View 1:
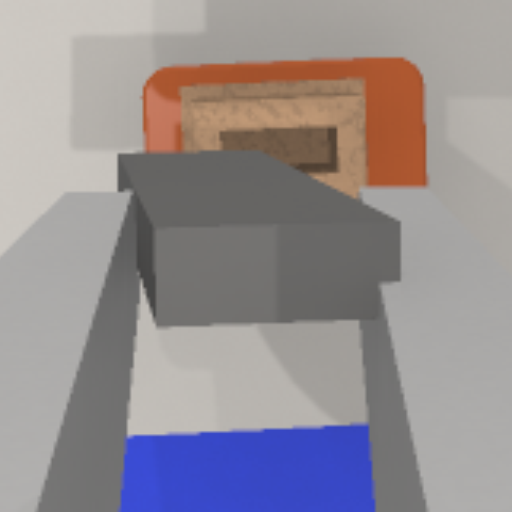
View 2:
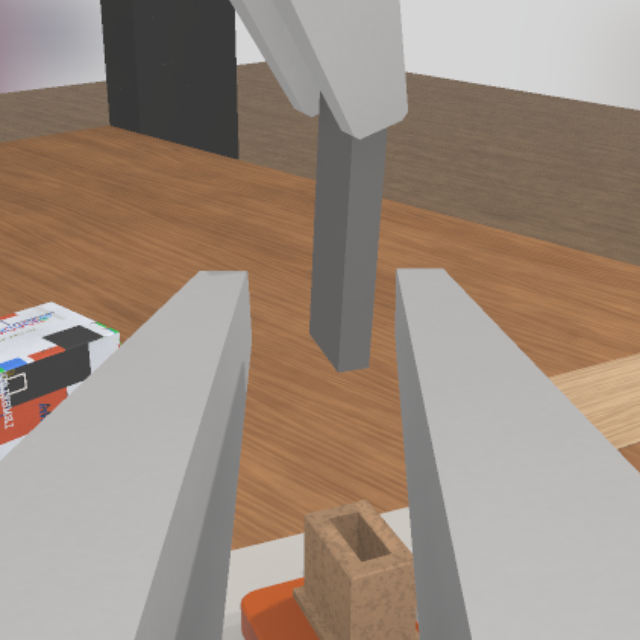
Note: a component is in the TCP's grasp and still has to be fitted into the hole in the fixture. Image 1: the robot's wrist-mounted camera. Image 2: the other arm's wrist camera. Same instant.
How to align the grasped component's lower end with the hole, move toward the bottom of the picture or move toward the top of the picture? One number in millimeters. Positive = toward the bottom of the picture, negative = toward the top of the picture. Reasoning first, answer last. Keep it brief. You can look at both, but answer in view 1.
Tip at (188, 179), hole at (279, 151)
Gap along the axis ≈ 37.8 mm
Pushed straight in, it lands at (195, 156)
Its miss has a component of 3.8 px toward the bottom of the picture
Scale that way ≈ 6.99 px/mm
Offset = 3.8 / 6.99 = 0.5 mm
Answer: -0.5

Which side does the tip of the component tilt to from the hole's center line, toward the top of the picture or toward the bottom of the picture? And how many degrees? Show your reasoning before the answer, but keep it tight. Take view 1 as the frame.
Tip at (188, 179)
50 mm back along its center line: (235, 228)
If it were straight, that would be at (172, 231)
The difference has a component of 1.8 px toward the top of the picture
At about 11.83 px/mm, that's 1.8 / 11.83 = 0.2 mm
Its tail end leans asin(0.2 / 50) = 0° that way
Answer: 0 deg

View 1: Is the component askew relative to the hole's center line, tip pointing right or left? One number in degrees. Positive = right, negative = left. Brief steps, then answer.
Tip at (188, 179)
50 mm back along its center line: (235, 228)
If it were straight, that would be at (172, 231)
The difference has a component of 62.5 px right
At about 11.82 px/mm, that's 62.5 / 11.82 = 5.3 mm
Its tail end leans asin(5.3 / 50) = 6° that way, so its tip points left
Answer: -6

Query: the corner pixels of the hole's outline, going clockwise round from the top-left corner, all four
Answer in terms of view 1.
(219, 130), (336, 125), (338, 173), (221, 178)

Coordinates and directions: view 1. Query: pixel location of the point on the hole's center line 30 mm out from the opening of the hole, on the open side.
(287, 168)

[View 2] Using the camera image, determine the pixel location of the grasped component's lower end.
(338, 350)

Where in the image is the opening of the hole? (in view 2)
(359, 535)

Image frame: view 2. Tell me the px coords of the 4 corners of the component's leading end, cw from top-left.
(309, 333), (338, 329), (368, 367), (338, 372)

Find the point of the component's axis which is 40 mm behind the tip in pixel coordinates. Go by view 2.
(349, 164)

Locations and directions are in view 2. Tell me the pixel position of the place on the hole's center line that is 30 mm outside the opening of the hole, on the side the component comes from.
(362, 409)

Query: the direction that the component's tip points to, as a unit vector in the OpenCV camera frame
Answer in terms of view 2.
[-0.08, 0.88, 0.47]

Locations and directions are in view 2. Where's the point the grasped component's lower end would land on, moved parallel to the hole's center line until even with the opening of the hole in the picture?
(336, 506)

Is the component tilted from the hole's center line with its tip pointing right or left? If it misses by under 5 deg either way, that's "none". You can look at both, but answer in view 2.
none

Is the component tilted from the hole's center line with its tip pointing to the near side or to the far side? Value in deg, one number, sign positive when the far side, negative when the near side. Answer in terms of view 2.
6

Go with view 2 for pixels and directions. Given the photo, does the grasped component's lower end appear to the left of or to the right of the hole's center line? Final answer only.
Left

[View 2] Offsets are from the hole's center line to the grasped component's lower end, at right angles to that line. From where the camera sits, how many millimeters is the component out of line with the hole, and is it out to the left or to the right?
5.1 mm, to the left
